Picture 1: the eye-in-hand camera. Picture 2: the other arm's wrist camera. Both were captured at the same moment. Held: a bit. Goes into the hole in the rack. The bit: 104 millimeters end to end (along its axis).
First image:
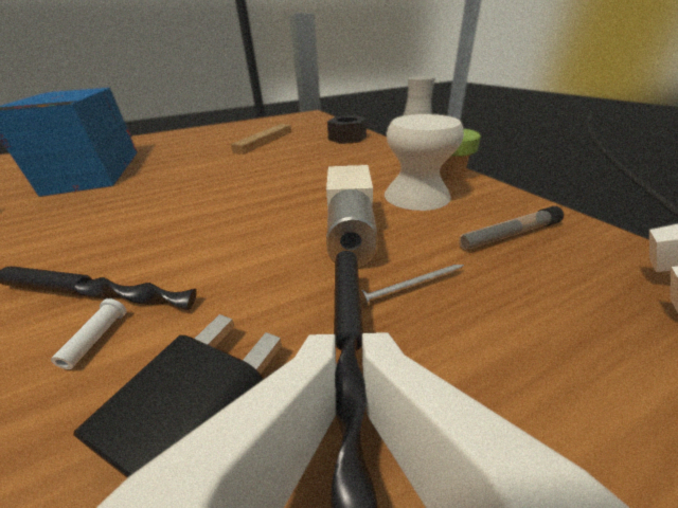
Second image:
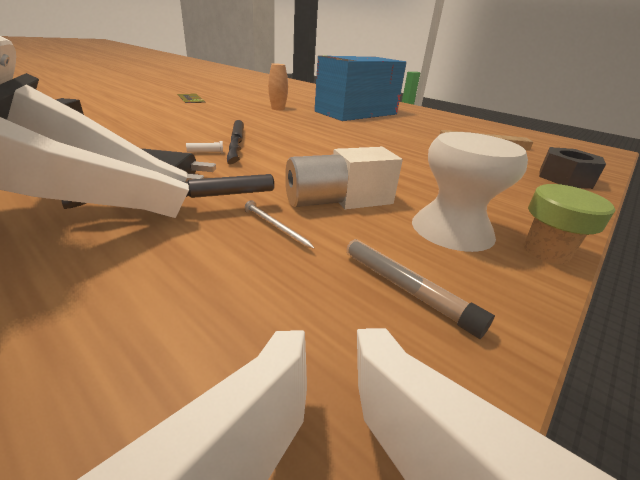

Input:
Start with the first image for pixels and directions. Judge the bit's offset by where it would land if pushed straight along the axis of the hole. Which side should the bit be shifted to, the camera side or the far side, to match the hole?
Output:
The camera side, 2.5 mm.
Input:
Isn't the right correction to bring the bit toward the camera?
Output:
Yes
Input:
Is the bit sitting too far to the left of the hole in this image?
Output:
Yes
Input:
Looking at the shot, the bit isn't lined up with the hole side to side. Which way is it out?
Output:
Left
